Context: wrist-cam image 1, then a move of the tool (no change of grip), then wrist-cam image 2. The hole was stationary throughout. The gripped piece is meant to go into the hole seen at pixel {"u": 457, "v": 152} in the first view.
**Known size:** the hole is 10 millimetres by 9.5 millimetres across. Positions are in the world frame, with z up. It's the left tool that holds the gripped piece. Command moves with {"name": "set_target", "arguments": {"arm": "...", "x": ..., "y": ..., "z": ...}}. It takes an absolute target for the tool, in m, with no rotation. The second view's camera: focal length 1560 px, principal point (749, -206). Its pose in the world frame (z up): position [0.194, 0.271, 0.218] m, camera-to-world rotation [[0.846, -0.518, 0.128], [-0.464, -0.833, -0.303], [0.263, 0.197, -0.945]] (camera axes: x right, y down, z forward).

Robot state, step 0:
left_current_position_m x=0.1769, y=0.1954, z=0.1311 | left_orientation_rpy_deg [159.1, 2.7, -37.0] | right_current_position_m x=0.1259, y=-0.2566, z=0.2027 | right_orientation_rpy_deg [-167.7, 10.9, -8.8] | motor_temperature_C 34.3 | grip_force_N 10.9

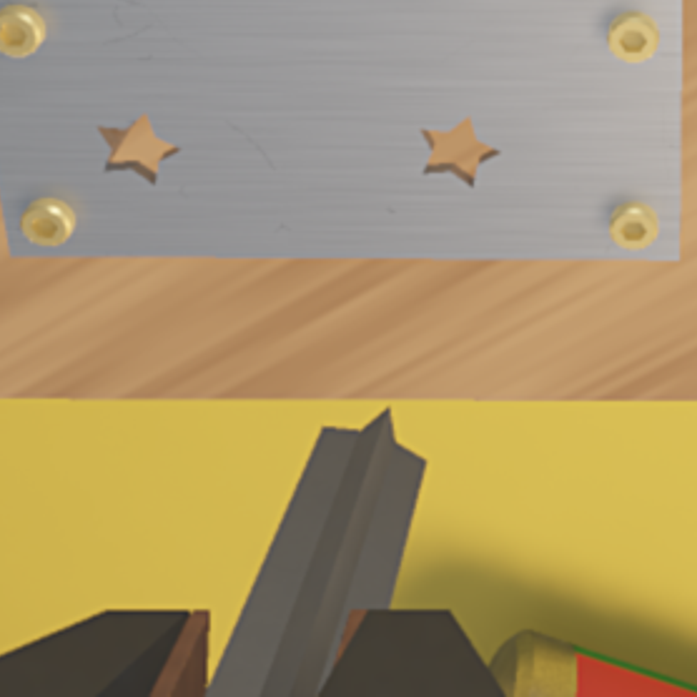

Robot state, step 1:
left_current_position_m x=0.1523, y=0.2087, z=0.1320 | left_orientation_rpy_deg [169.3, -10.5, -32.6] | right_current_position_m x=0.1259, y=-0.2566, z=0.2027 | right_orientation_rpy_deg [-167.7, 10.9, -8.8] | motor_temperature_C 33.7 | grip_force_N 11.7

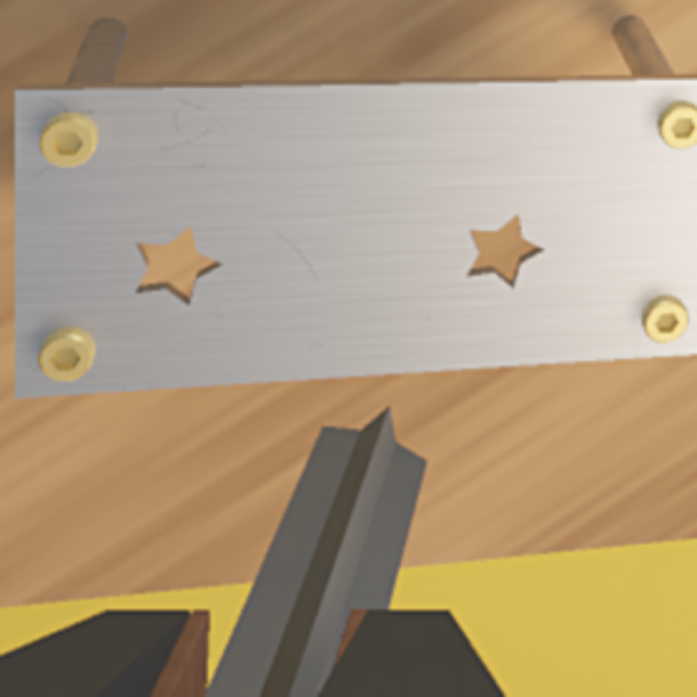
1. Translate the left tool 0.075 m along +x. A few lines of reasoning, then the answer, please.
Now at x=0.1523, y=0.2087, z=0.1320
Move by x=0.0750, y=0.0000, z=0.0000
x: 0.1523 + 0.0750 = 0.2273
y: 0.2087 + 0.0000 = 0.2087
z: 0.1320 + 0.0000 = 0.1320
Answer: {"name": "set_target", "arguments": {"arm": "left", "x": 0.2273, "y": 0.2087, "z": 0.1320}}

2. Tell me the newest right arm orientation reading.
[-167.7, 10.9, -8.8]
